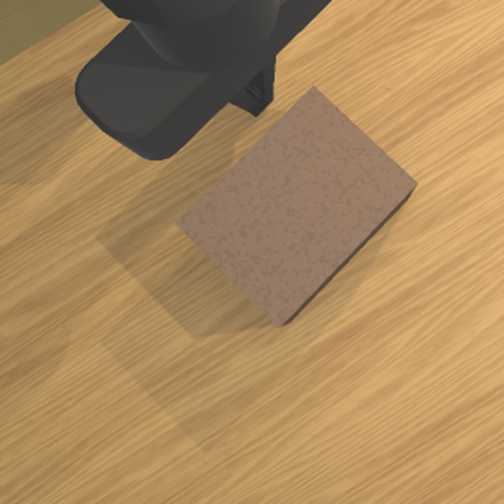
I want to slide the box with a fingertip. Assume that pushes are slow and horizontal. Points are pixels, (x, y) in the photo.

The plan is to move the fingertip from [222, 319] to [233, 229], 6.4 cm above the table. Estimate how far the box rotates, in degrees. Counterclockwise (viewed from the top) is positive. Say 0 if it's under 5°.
-14
